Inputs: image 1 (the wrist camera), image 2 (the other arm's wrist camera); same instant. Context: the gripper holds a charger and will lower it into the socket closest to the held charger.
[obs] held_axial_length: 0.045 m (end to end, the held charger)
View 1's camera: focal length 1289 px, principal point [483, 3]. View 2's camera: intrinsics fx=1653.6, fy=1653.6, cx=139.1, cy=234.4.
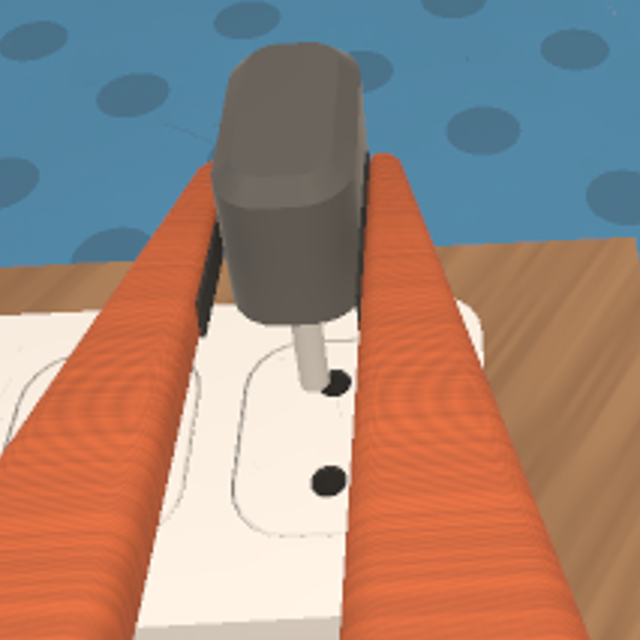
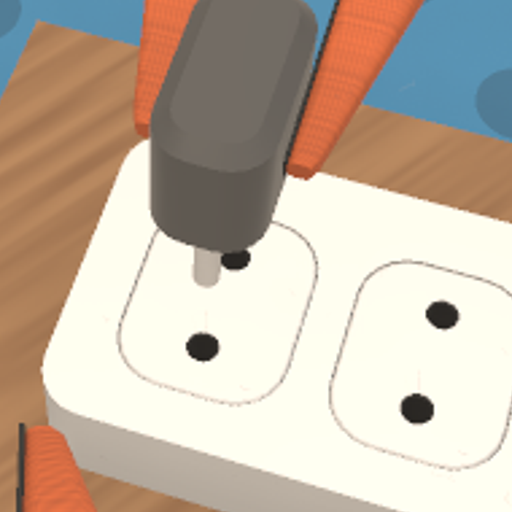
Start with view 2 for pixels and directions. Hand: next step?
It's lined up and straight, so guide it straight in.
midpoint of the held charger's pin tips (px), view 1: [318, 332]
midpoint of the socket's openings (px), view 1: [331, 430]
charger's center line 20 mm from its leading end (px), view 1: [305, 237]
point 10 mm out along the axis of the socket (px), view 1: [326, 390]
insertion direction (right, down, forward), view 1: [0.02, 0.82, 0.57]
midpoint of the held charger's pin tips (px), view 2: [223, 229]
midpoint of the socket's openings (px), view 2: [218, 301]
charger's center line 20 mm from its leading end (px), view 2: [228, 160]
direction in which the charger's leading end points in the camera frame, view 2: [0.00, 0.53, 0.85]
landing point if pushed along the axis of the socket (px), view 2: [218, 301]
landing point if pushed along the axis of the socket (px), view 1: [332, 430]
